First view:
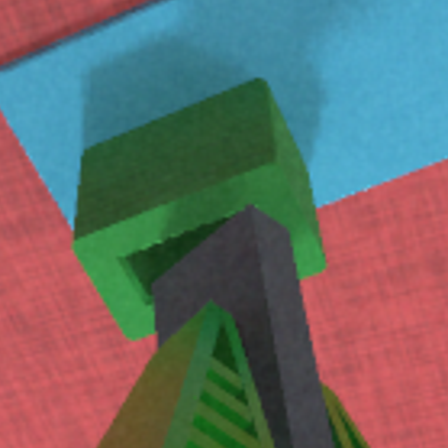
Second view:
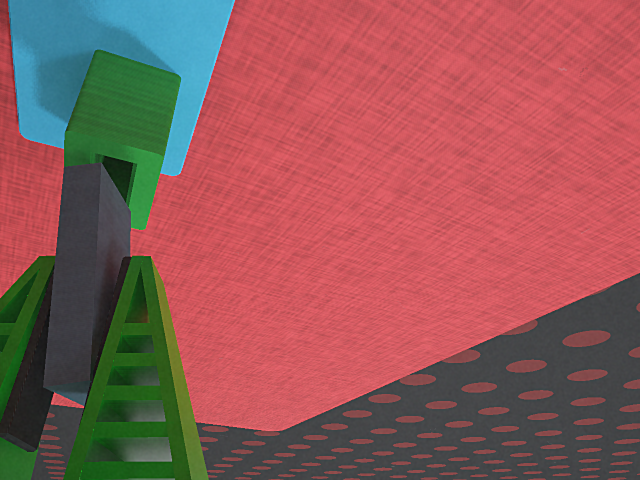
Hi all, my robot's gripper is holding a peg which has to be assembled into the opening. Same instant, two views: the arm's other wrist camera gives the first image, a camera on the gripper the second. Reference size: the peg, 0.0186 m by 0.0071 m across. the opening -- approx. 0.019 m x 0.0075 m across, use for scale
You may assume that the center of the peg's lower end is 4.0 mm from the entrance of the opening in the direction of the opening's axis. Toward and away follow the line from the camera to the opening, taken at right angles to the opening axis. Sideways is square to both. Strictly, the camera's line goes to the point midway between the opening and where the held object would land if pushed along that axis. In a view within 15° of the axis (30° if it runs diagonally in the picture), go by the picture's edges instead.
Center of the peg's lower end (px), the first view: (219, 256)
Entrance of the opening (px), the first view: (199, 256)
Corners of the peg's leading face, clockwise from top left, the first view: (151, 283), (249, 203), (288, 229), (190, 307)
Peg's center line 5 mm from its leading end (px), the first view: (222, 284)
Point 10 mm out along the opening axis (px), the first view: (201, 301)
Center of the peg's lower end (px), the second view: (100, 190)
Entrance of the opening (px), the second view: (110, 186)
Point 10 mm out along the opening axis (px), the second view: (99, 224)
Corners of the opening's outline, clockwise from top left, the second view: (94, 155), (132, 165), (123, 213), (89, 206)
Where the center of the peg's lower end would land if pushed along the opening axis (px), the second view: (104, 176)
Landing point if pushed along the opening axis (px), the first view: (217, 239)

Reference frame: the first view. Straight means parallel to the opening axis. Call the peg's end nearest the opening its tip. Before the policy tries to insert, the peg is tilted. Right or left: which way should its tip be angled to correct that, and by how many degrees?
Right, 3 degrees

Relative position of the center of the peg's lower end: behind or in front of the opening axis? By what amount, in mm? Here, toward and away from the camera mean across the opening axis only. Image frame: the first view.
In front, 2.5 mm

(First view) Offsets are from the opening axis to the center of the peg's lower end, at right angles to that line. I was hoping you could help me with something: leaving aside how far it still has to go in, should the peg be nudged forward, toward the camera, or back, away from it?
back

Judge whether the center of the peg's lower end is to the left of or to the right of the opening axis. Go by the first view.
Right

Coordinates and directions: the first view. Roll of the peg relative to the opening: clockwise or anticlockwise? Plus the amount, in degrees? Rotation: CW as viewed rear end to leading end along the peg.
Anticlockwise, 23°

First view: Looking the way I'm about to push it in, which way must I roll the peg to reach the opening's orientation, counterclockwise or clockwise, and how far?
Clockwise, 23°.

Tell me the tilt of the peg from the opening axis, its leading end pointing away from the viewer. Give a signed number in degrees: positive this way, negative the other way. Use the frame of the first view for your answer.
-10

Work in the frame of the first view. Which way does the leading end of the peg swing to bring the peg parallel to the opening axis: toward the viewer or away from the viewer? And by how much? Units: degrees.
Away, 10°
